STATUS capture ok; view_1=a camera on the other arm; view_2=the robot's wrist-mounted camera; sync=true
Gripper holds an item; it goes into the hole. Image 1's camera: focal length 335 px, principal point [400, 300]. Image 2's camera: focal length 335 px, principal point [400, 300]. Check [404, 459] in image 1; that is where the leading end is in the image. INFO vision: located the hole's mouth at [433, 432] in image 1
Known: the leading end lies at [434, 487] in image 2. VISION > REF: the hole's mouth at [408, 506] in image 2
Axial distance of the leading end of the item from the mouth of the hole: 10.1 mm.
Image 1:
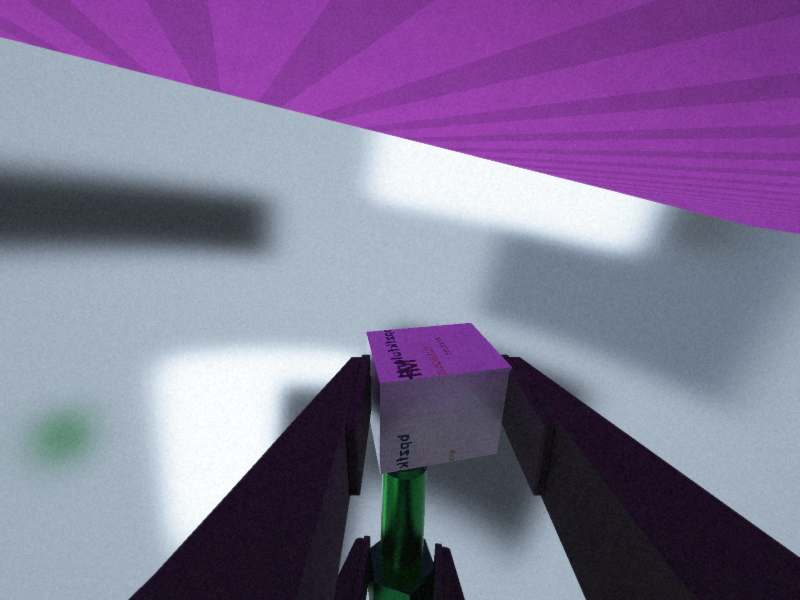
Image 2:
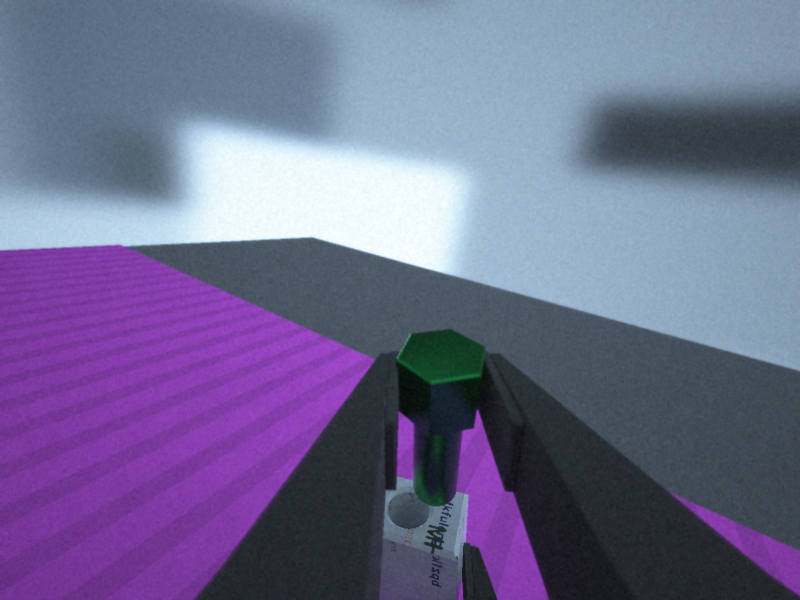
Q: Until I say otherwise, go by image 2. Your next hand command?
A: Tilt the item's tail end 12.8° further from the camera, pivoting on its leading end. Move the item 8.6 mm to the left and 1.6 mm further from the camera. Then guide it straight in.
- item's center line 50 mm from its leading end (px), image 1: [400, 590]
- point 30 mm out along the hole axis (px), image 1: [428, 499]
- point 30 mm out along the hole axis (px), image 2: [409, 430]
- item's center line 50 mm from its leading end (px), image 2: [441, 366]
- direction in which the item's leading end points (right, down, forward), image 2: [0.01, 0.89, 0.46]
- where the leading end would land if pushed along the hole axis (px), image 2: [433, 511]
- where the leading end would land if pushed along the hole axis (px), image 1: [405, 435]

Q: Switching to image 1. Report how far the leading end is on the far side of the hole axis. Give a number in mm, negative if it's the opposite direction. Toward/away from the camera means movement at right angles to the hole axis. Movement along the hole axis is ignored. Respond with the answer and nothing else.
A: -2.2

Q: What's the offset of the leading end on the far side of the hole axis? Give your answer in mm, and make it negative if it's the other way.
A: -2.2

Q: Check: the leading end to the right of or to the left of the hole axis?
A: left

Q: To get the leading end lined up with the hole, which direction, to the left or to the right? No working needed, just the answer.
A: right
